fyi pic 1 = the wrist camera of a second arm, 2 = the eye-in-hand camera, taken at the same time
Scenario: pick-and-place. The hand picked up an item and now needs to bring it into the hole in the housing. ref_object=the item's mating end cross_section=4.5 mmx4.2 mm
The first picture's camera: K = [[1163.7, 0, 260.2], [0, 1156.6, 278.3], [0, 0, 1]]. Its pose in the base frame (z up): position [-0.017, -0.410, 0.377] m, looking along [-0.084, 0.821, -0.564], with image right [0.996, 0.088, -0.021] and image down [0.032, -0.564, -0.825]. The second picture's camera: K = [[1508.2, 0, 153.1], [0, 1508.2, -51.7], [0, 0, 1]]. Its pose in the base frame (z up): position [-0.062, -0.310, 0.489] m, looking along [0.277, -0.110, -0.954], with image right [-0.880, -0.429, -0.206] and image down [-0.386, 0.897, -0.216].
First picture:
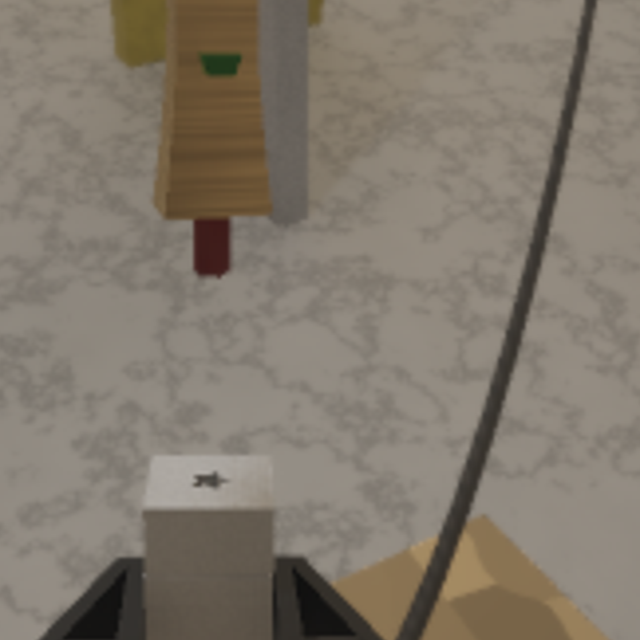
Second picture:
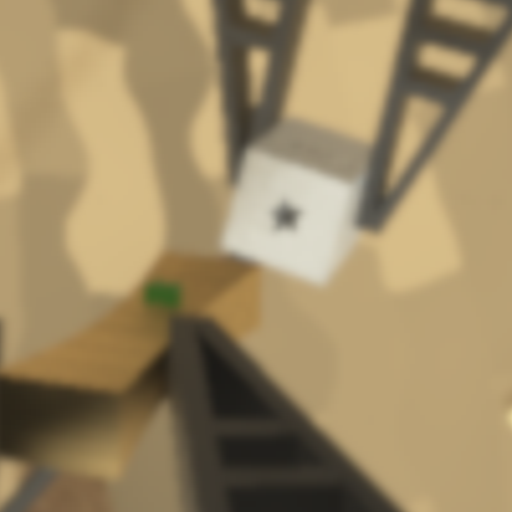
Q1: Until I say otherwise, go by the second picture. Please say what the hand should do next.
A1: Tilt the item's tail end 3° toward the bottom of the picture, pivoting on its tip. Roll it 14° clockwise, as seen from its tail end. Then push it straight in.
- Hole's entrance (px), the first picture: x=210, y=480
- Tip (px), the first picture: x=211, y=273
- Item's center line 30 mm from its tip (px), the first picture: x=211, y=14
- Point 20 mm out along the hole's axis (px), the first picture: x=210, y=326
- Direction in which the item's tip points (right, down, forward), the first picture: [-0.01, 0.95, 0.31]
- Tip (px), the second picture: x=229, y=272
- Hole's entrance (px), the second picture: x=285, y=216
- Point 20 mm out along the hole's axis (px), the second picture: x=245, y=258
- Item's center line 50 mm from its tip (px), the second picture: x=78, y=404
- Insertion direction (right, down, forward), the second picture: [0.34, -0.10, 0.94]
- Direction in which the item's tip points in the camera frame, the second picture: [0.33, -0.04, 0.94]
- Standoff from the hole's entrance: 26.5 mm
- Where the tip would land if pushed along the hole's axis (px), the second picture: x=284, y=216
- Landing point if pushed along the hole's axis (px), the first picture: x=211, y=480
